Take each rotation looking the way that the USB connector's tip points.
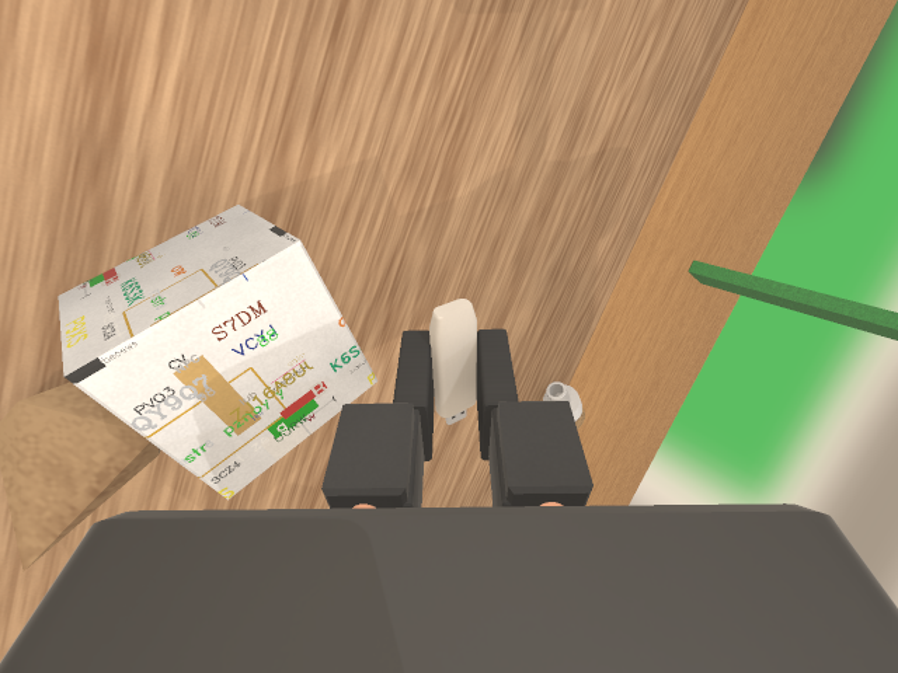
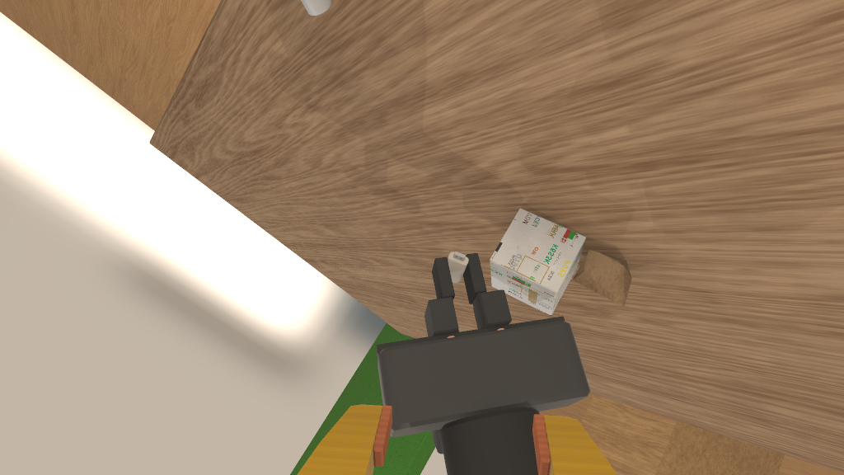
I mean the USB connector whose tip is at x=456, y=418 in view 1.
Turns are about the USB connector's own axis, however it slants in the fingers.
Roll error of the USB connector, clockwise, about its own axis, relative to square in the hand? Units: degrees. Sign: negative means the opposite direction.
-31
